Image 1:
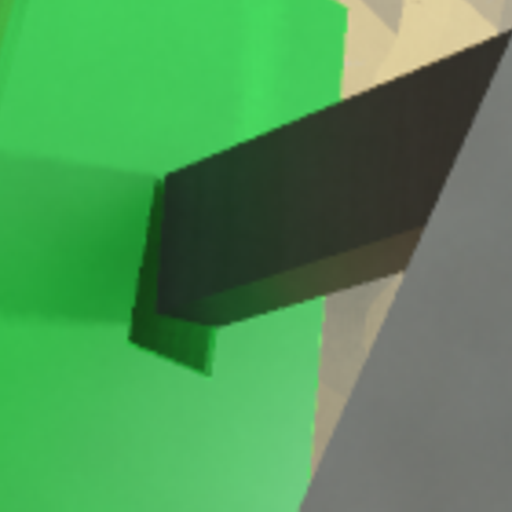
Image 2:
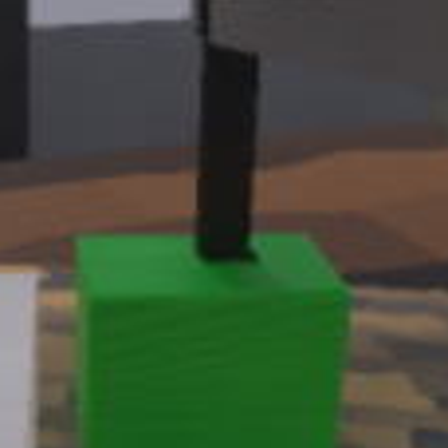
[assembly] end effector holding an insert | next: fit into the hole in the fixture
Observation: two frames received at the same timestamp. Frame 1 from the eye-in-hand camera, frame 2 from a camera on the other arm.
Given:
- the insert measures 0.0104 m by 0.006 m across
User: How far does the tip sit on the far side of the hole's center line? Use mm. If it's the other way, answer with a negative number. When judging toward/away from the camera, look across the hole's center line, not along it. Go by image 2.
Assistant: -0.3
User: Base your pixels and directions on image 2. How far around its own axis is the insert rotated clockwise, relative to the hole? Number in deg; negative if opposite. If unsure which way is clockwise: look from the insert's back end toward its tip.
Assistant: -7
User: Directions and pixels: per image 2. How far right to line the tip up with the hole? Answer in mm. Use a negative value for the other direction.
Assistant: 1.9
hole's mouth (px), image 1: (182, 275)
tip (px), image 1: (188, 250)
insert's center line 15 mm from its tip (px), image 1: (316, 204)
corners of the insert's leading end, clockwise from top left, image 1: (163, 175), (220, 192), (214, 329), (153, 314)
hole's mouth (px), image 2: (230, 257)
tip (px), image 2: (221, 256)
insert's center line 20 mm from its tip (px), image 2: (226, 164)
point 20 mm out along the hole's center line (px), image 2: (234, 164)
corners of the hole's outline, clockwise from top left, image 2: (199, 251), (253, 250), (261, 262), (205, 263)
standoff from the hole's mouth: 0.2 mm
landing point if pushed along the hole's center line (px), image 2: (221, 257)
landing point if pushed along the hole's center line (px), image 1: (187, 251)
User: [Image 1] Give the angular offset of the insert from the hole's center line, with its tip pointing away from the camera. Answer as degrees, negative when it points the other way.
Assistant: 0
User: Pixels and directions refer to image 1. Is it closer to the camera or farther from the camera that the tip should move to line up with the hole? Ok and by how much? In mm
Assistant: 1.1 mm closer
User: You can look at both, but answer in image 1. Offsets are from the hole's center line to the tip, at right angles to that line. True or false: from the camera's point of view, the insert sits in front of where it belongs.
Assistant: False
